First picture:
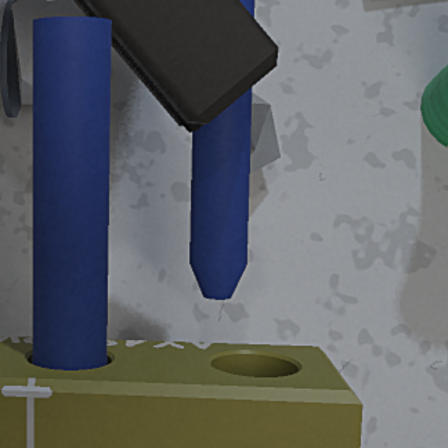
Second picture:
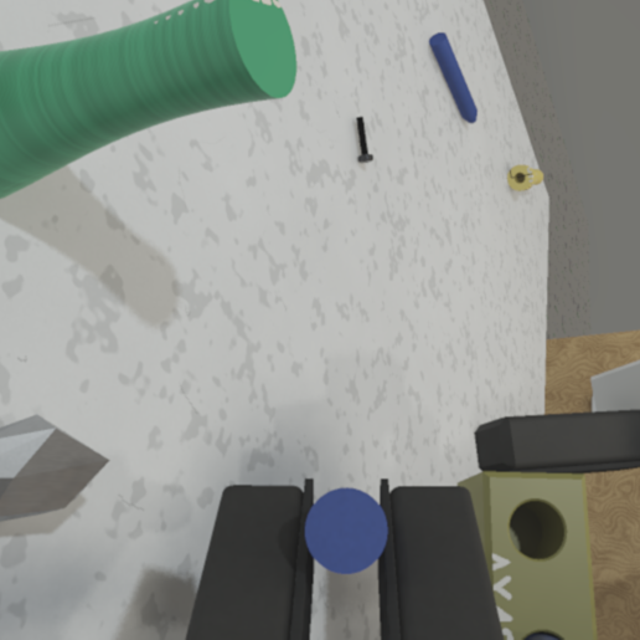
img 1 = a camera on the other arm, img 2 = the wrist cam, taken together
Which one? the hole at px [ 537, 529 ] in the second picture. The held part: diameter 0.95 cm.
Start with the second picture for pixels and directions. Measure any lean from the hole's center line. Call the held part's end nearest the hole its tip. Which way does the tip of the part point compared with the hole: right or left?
Right

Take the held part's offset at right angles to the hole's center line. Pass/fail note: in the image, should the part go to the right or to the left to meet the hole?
To the right

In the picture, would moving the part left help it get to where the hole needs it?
No

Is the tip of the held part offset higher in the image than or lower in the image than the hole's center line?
lower

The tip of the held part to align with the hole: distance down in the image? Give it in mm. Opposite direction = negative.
-0.9
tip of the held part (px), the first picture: (217, 297)
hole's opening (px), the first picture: (254, 363)
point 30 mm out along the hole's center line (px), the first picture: (263, 118)
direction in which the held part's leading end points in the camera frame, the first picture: [-0.01, 1.00, 0.10]
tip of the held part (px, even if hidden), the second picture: (346, 534)
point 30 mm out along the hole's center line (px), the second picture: (592, 526)
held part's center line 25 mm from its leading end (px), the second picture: (346, 533)
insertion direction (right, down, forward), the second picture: [-0.05, 0.32, 0.95]
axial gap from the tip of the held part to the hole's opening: 0.2 mm
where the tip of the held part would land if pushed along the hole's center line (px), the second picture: (346, 534)
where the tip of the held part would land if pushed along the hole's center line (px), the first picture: (217, 298)
